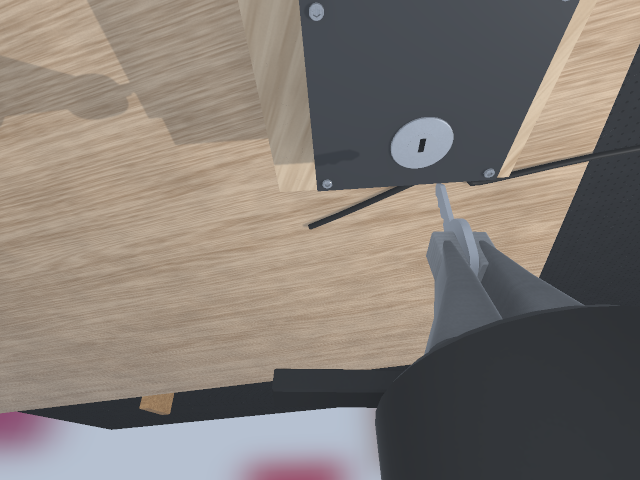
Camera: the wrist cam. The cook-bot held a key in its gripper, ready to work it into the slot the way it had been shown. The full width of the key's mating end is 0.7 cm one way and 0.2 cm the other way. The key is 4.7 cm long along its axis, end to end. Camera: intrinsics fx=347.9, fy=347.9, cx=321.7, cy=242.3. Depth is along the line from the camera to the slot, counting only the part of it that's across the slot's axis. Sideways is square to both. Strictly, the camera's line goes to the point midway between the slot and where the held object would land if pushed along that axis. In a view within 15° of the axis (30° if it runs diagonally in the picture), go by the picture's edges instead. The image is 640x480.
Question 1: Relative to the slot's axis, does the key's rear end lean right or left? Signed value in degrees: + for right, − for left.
-3
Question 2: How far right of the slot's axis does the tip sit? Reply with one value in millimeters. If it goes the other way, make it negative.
+1.4
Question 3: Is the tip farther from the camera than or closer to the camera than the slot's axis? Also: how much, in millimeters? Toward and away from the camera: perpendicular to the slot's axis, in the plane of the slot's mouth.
Farther, 2.6 mm
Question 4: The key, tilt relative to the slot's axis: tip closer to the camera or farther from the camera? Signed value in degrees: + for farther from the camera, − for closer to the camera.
-6
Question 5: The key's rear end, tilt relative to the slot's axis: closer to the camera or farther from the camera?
Farther
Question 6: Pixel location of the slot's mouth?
(421, 145)
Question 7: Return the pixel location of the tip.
(438, 185)
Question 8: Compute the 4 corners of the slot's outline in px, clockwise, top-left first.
(420, 138), (426, 138), (423, 152), (417, 152)
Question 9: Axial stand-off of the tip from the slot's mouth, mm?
24.1 mm
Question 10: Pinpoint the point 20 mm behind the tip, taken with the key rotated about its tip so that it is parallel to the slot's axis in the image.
(450, 221)
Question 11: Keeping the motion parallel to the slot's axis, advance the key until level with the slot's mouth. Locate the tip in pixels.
(426, 148)
